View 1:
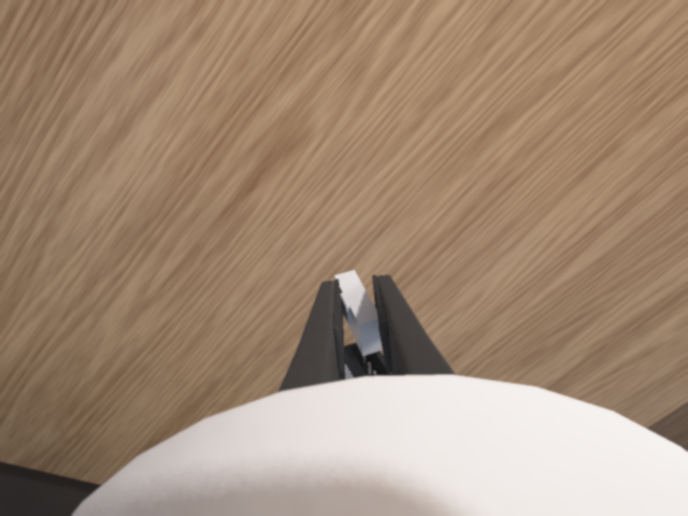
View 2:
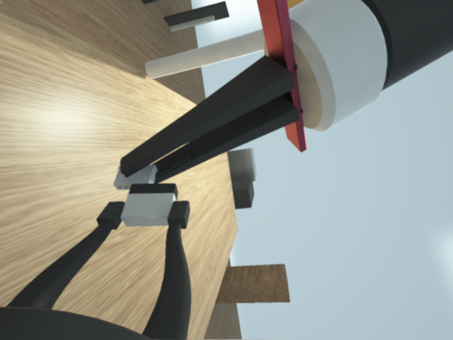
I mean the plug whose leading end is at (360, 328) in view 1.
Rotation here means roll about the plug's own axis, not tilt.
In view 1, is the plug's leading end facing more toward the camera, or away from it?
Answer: Away

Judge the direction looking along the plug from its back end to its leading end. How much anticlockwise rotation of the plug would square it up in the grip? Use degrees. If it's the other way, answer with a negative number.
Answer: -15

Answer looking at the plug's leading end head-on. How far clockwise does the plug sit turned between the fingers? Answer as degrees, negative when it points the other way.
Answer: +15

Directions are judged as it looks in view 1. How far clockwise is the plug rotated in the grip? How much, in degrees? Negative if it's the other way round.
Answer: -15

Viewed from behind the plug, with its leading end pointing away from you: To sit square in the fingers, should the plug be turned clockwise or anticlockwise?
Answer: Clockwise
